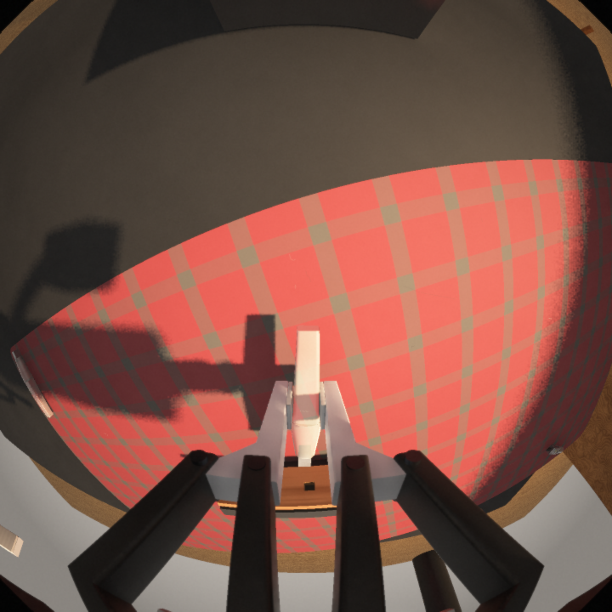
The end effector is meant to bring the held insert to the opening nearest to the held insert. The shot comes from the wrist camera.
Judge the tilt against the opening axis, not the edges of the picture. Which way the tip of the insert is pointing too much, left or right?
It points too much to the left.
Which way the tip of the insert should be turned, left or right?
It should be turned to the right.
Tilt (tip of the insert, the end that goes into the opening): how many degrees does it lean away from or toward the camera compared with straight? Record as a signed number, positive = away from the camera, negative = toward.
-4°
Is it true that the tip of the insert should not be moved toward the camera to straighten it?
Yes
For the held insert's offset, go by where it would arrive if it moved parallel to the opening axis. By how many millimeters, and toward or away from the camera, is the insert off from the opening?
1.6 mm toward the camera.
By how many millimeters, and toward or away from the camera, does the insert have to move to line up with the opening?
1.6 mm away from the camera.
